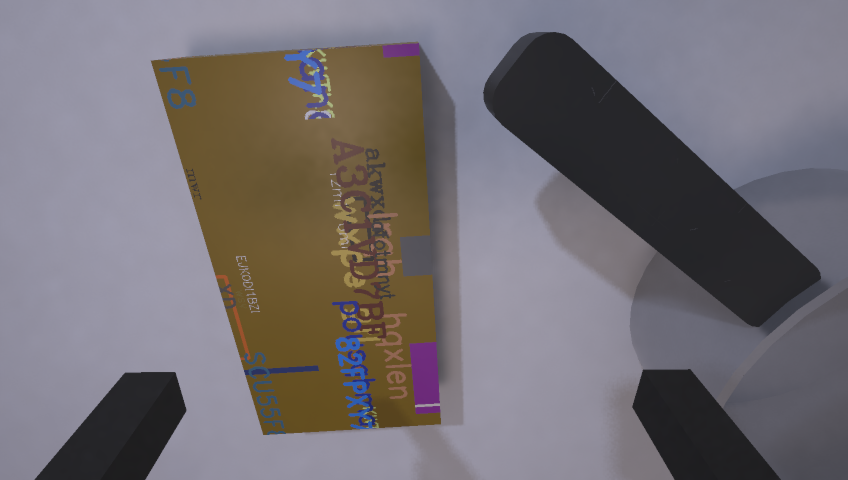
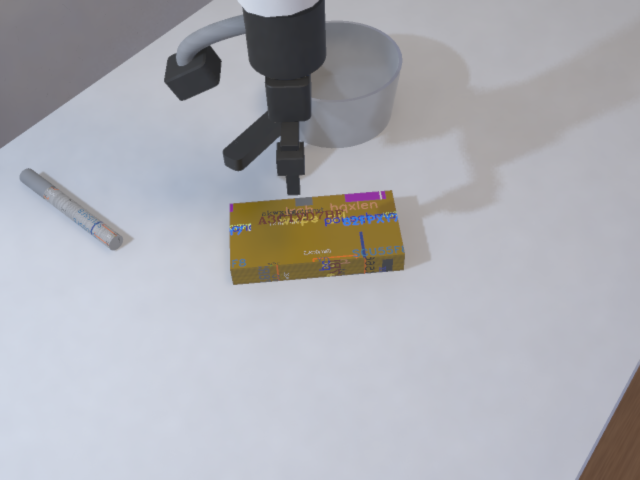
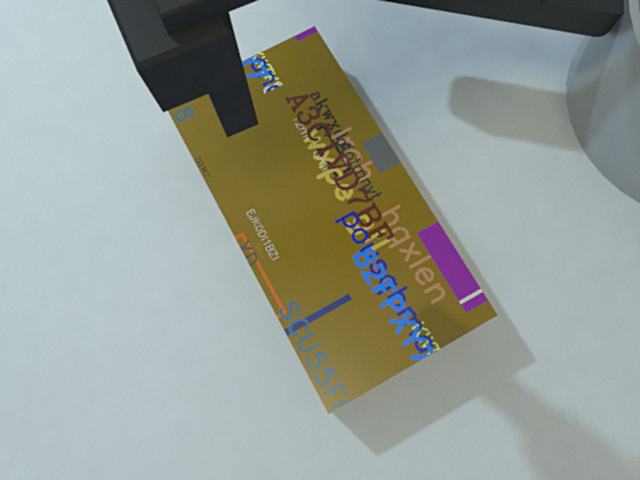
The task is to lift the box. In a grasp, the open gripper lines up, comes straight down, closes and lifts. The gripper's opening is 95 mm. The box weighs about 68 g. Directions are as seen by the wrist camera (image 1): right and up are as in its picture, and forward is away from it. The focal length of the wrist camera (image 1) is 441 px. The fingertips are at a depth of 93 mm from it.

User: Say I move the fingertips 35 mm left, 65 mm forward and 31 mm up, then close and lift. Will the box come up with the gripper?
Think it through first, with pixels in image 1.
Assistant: Open fingertips: (183, 239) and (450, 239)
Their height above the table: 19 mm
Way in: clear.
The fingers overlap it by 4 mm from their tips.
Width at the pads: 78 mm
Once gripped, the pads press on it about 5° from head-on.
Weight: about 68 g
Center of mass: (330, 264), 14 mm horizontally from the middle of where it's gripped
The pads can hold that.
Answer: Yes

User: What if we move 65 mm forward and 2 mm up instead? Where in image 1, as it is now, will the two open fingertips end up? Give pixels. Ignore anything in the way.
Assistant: (285, 319) and (549, 318)

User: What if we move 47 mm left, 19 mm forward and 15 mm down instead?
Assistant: (40, 422) and (417, 419)

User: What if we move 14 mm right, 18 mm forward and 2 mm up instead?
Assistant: (279, 353) and (656, 351)

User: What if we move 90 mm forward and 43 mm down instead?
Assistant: (302, 419) and (531, 417)
